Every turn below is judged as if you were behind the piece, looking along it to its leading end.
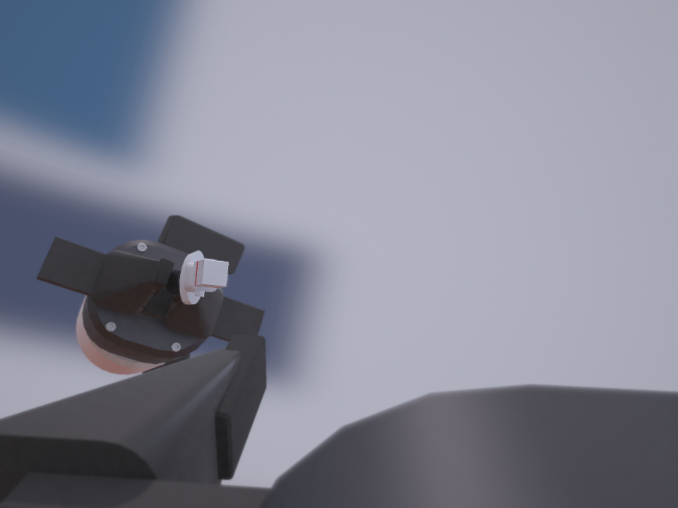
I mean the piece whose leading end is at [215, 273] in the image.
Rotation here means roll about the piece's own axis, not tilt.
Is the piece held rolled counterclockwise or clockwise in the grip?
Clockwise

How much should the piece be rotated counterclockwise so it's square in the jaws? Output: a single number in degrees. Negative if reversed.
15
